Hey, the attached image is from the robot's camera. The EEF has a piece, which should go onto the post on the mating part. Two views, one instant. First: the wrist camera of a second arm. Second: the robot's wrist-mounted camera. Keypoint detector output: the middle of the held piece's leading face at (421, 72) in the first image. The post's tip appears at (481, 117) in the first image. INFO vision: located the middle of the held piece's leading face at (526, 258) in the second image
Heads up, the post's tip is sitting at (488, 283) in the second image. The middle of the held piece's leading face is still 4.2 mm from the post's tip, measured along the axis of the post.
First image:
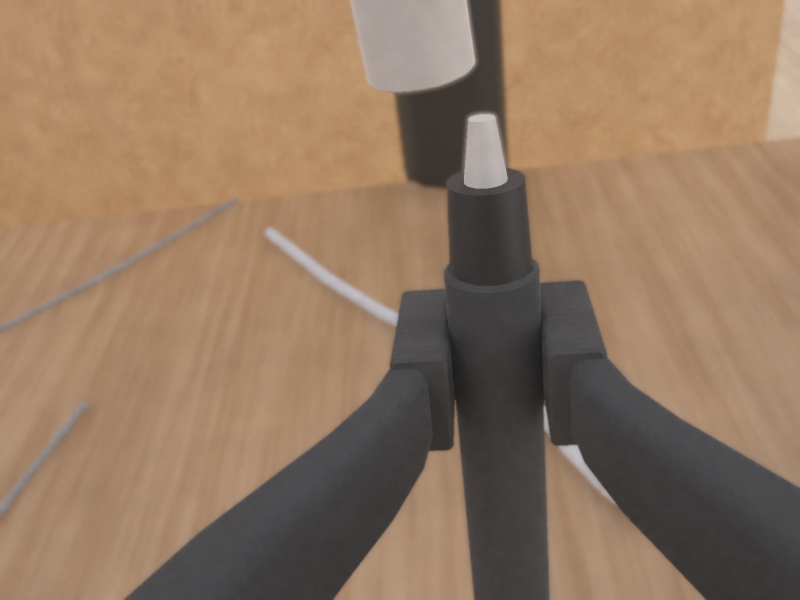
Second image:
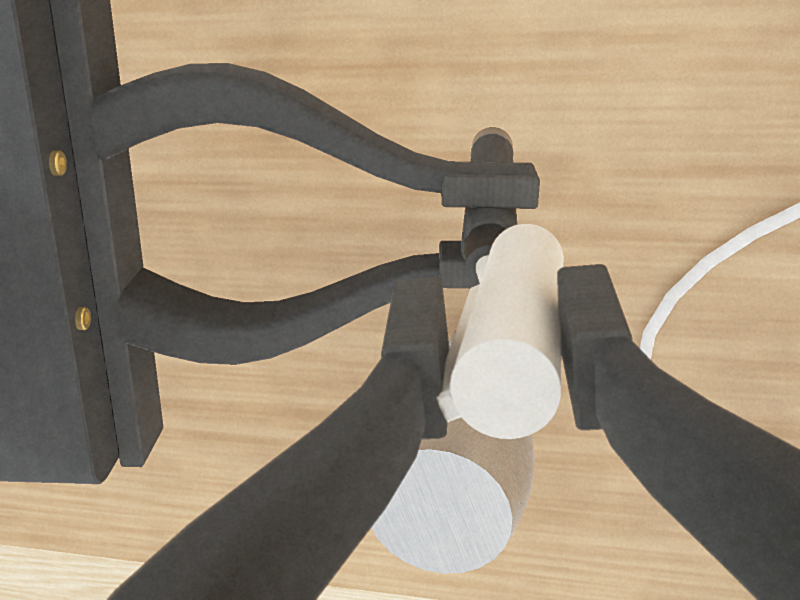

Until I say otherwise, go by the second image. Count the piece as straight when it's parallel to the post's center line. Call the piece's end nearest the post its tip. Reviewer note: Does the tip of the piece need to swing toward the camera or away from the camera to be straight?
The tip needs to swing 4.8° toward the camera.
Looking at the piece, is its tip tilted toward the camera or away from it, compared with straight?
away
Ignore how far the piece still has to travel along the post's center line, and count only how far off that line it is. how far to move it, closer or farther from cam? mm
farther, 6.2 mm
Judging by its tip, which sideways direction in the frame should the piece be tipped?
Left
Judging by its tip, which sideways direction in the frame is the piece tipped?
Right
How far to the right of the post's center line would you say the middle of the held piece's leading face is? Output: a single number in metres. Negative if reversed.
0.0069
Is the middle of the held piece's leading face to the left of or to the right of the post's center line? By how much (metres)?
0.0069 m right
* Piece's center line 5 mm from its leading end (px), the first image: (414, 31)
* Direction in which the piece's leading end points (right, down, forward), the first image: [0.19, 0.82, 0.54]
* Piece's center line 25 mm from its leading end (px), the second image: (518, 306)
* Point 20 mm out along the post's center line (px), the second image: (487, 330)
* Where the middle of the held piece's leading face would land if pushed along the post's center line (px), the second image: (525, 250)
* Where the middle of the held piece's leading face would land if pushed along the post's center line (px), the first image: (424, 107)
